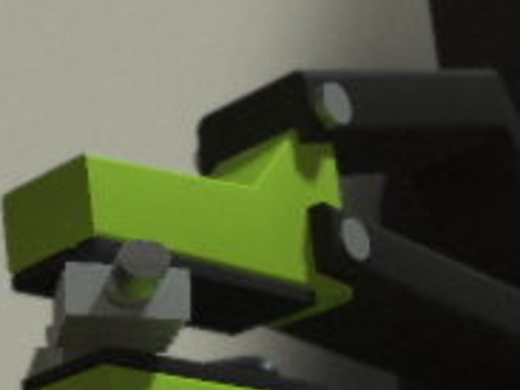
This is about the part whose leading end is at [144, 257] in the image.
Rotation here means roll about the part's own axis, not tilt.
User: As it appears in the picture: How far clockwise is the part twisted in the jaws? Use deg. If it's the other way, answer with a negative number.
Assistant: +5
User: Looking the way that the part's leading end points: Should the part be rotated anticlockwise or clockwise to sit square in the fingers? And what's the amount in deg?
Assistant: 5 deg clockwise
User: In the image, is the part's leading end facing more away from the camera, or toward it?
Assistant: Toward
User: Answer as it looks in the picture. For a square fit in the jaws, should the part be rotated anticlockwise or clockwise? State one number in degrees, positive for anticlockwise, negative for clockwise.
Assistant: +5
